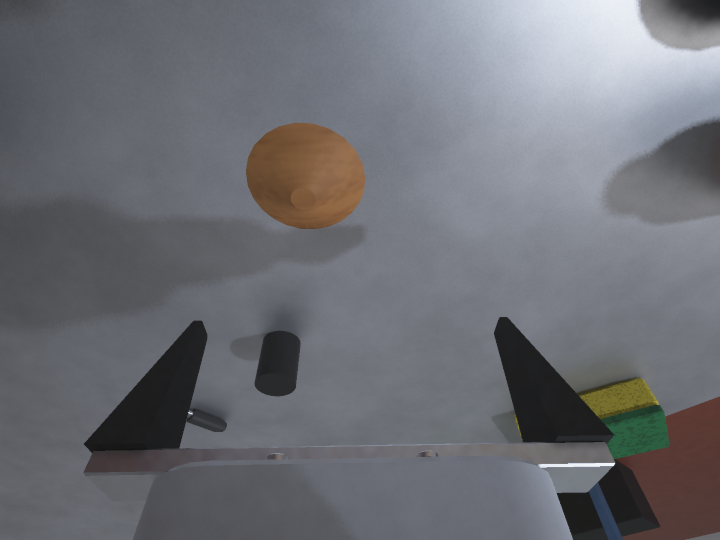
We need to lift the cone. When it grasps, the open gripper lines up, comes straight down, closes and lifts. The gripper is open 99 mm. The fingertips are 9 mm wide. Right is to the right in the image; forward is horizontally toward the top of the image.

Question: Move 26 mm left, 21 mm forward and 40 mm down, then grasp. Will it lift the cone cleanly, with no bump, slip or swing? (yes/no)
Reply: no

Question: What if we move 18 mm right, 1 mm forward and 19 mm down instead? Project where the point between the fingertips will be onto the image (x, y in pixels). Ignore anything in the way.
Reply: (400, 284)

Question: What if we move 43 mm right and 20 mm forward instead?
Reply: (490, 282)

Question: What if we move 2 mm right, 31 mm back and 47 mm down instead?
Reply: (356, 294)

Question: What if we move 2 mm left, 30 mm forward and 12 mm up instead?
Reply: (342, 286)

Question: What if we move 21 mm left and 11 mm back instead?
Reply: (292, 347)

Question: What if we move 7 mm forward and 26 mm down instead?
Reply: (351, 261)

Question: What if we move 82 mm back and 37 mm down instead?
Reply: (353, 373)

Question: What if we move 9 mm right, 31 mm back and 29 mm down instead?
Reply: (371, 320)
